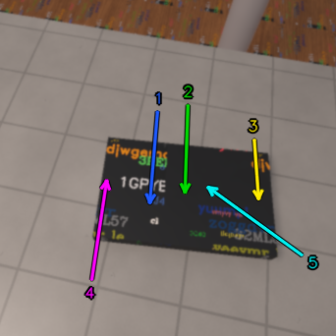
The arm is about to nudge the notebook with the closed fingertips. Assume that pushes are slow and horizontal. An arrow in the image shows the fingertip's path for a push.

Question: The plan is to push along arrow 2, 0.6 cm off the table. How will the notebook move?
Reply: It slides along with almost no turn.
